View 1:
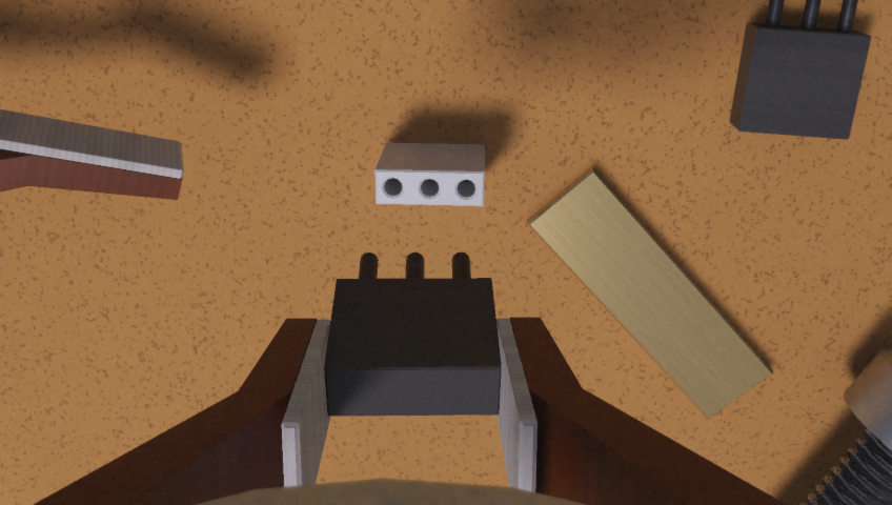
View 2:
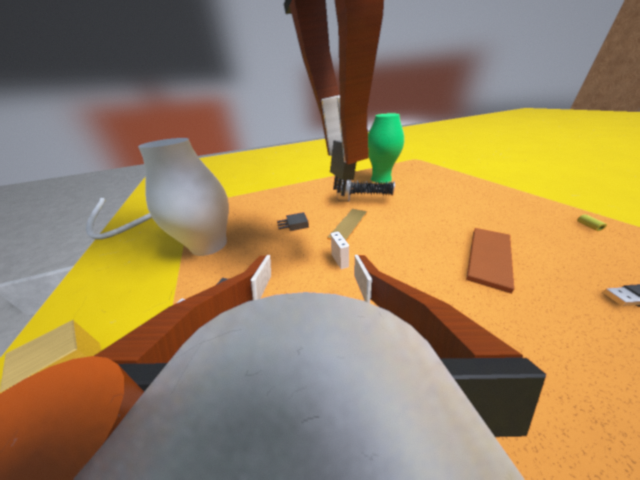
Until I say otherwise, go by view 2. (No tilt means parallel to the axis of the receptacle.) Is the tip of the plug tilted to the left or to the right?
The tip is tilted to the left.
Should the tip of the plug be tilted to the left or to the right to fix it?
The tip should be tilted to the right.
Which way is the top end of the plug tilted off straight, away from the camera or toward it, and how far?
Away from the camera, 8 degrees
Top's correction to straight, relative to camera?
8° toward the camera.
